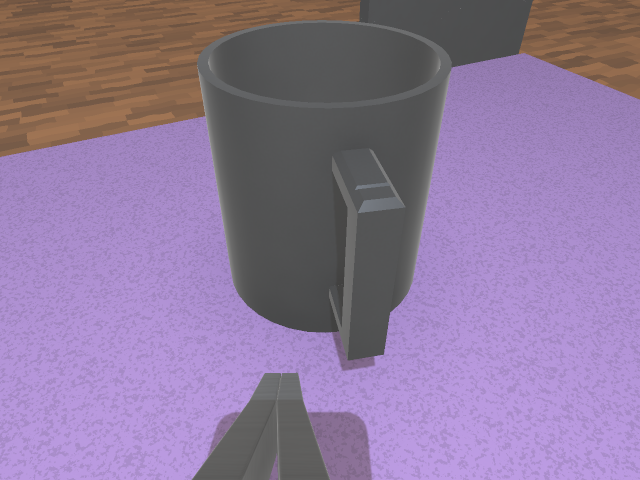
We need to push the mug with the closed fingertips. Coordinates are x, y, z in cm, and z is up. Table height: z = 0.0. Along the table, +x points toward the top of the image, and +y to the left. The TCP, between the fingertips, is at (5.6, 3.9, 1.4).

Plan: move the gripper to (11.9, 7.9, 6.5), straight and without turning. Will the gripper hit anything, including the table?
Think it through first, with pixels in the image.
Path of the gripper's tip: (281, 397) to (167, 152)
Height above the table: 1.4 cm to 6.5 cm
Nothing is in the way.
Answer: No.

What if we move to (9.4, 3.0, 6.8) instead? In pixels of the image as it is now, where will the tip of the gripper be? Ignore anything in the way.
(308, 183)

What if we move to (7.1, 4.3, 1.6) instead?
(270, 352)
